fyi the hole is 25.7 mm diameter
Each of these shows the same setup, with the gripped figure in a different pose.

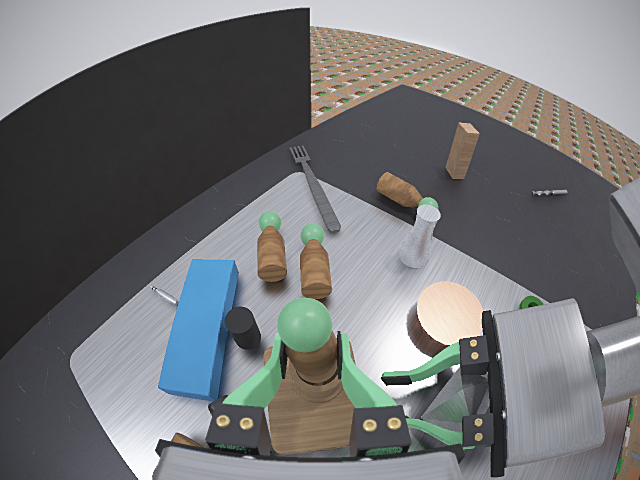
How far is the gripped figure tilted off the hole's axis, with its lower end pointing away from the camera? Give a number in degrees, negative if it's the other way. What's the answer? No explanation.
3
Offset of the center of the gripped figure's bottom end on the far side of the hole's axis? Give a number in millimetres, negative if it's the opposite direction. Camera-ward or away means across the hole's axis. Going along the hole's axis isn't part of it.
0
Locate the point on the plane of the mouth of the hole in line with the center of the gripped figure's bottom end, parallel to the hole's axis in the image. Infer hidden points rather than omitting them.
(316, 364)
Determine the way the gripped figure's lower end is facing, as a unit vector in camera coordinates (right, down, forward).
[0.07, 0.61, 0.79]
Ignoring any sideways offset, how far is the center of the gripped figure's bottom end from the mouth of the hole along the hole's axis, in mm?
4 mm

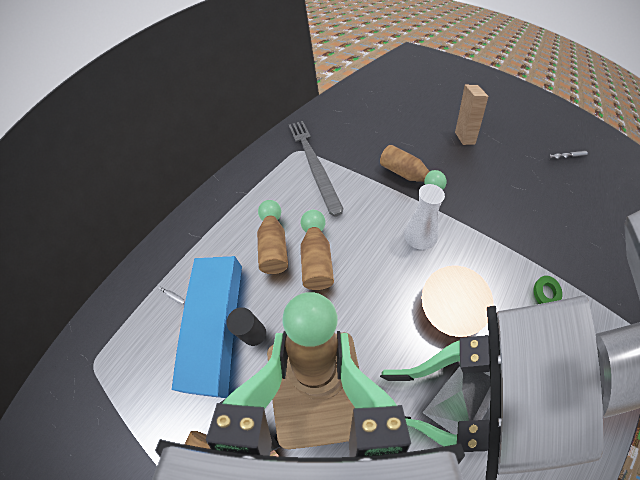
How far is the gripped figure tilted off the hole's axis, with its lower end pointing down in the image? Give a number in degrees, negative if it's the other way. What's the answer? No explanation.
8
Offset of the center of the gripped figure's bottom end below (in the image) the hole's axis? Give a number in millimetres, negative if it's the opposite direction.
1
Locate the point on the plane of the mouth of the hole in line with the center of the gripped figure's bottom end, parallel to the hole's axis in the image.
(314, 367)
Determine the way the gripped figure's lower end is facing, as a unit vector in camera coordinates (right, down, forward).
[0.00, 0.67, 0.74]
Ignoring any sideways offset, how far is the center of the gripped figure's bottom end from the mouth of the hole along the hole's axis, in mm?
Hard to tell when looking along the axis: probably 0 to 14 mm. A side view would help.

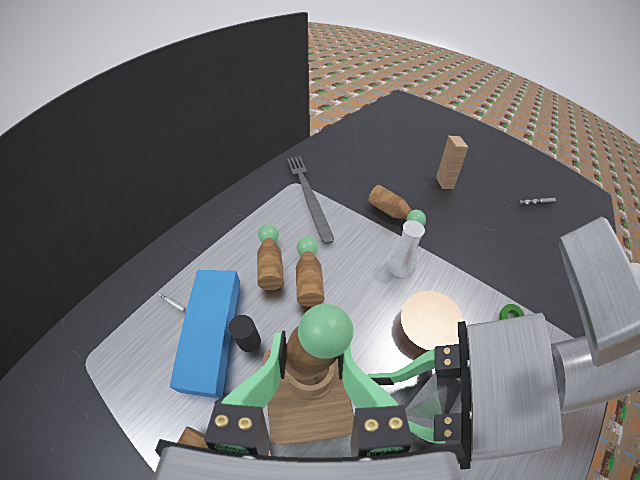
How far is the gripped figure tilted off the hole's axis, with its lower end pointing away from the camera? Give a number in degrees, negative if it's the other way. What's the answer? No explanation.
8
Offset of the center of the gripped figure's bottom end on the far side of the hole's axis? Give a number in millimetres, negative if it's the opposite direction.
-4
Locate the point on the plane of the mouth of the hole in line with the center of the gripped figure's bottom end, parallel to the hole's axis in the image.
(305, 373)
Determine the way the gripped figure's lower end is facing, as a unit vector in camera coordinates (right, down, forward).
[-0.20, 0.54, 0.81]
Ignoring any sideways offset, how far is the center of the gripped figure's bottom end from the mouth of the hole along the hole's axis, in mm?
32 mm

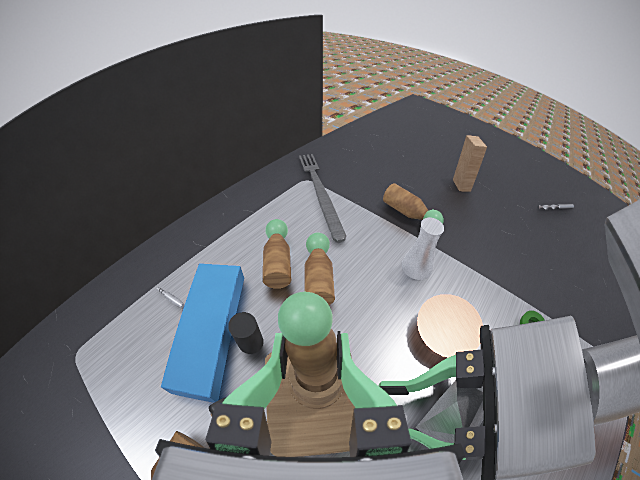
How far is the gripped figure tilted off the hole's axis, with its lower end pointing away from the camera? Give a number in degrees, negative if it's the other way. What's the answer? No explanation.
0
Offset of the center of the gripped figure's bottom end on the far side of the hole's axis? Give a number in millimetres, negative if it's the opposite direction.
0
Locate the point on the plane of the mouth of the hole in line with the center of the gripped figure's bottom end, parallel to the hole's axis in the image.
(316, 371)
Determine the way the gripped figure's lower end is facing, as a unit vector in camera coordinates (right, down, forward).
[0.06, 0.67, 0.74]
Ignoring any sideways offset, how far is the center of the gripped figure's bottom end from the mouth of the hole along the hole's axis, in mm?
11 mm

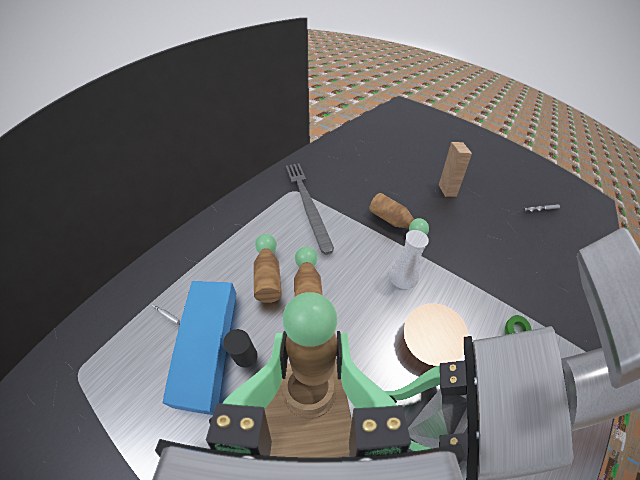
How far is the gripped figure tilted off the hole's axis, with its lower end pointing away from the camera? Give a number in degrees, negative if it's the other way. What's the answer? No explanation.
0
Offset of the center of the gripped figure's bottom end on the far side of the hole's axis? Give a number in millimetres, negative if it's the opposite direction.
5
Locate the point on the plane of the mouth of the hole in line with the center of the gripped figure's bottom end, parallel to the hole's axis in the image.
(313, 377)
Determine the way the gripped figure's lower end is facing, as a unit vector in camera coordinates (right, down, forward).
[0.00, 0.67, 0.74]
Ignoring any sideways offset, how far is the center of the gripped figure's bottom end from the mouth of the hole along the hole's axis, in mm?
Hard to tell when looking along the axis: probably 13 to 34 mm. A side view would help.

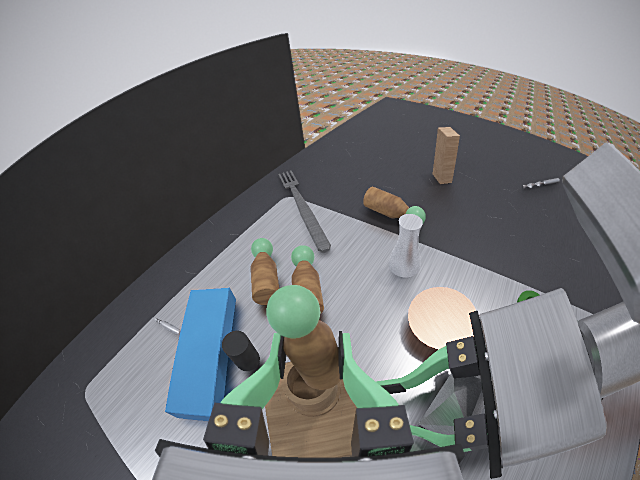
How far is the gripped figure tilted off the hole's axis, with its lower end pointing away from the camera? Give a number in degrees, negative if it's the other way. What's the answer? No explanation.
-5
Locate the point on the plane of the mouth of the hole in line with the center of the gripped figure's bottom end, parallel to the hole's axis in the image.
(325, 378)
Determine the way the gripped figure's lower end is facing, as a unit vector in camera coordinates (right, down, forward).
[0.21, 0.74, 0.64]
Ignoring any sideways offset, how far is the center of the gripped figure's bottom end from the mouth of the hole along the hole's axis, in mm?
15 mm

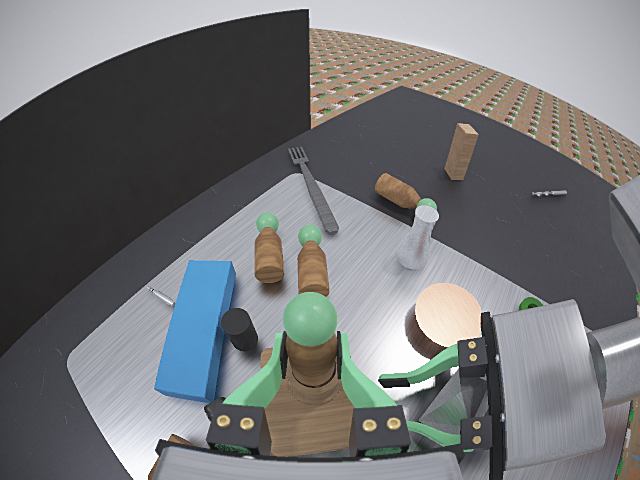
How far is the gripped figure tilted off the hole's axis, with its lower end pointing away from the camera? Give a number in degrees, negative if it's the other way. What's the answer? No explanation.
0
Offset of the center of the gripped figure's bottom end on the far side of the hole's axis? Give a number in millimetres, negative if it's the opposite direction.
0
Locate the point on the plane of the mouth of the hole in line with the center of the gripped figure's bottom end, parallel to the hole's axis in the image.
(312, 367)
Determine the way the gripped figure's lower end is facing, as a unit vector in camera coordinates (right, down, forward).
[0.00, 0.67, 0.74]
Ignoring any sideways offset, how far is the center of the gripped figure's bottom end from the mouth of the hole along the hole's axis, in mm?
3 mm

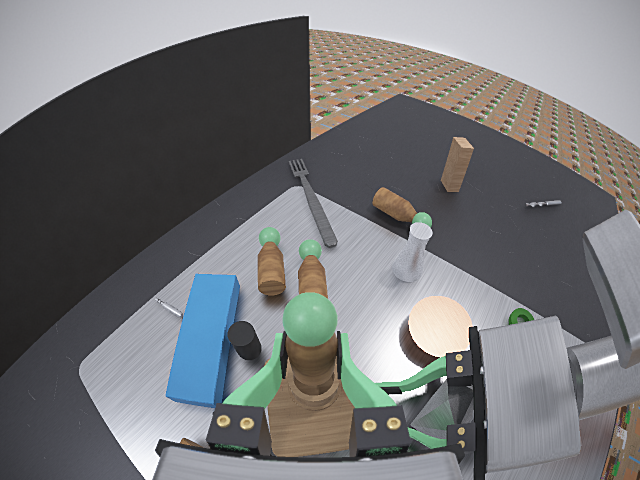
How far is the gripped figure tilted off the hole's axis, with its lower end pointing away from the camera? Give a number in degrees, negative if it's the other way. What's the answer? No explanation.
0
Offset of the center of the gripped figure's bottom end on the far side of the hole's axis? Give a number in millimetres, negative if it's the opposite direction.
0
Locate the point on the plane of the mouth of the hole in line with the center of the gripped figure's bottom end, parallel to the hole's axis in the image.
(313, 376)
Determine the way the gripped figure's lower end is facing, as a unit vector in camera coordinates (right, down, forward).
[0.00, 0.67, 0.74]
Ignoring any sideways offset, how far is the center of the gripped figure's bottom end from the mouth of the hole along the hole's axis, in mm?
22 mm
